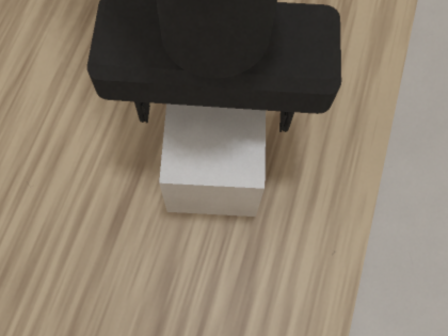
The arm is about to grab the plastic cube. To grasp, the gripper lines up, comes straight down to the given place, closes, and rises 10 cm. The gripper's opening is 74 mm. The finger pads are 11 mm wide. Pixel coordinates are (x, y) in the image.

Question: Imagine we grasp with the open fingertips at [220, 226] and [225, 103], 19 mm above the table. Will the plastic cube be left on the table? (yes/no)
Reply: no
